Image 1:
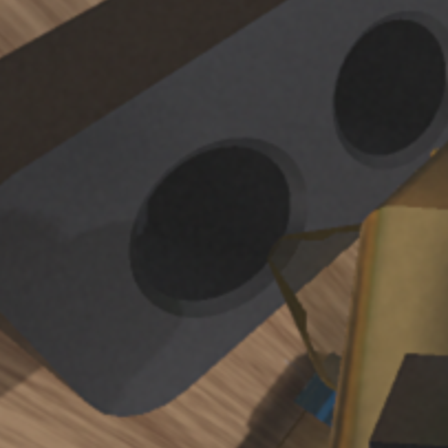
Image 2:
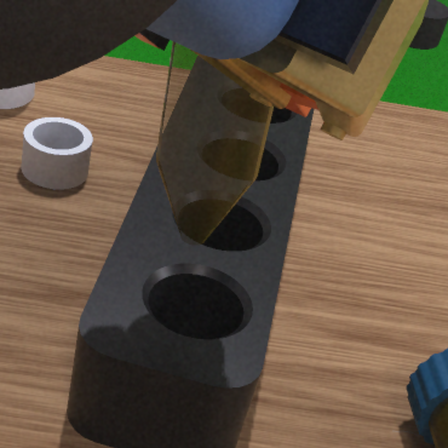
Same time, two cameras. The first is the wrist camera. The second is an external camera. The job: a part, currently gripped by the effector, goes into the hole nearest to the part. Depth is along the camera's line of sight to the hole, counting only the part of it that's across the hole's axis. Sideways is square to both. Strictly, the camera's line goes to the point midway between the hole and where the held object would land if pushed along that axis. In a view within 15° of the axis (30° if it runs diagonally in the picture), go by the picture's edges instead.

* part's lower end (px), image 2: [193, 237]
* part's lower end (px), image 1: [287, 254]
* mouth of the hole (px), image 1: [226, 228]
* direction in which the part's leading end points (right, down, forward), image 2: [-0.11, 0.76, 0.64]
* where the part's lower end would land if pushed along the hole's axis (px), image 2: [179, 296]
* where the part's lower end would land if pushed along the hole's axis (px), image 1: [207, 209]
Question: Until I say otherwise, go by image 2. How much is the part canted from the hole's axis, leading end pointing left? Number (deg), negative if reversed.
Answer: -2
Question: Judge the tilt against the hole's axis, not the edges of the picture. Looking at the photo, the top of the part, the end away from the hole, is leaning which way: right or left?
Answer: left
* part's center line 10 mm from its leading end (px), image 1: [332, 276]
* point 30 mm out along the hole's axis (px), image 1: [349, 297]
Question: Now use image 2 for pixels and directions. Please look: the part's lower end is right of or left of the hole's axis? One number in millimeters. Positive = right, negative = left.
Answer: -5
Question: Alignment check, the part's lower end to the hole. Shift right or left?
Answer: right
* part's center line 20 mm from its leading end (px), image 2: [205, 170]
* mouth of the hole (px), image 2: [197, 299]
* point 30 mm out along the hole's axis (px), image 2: [220, 208]
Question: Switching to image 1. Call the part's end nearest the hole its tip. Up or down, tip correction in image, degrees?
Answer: Up 2°
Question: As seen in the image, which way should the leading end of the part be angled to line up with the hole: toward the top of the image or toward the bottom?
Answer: top
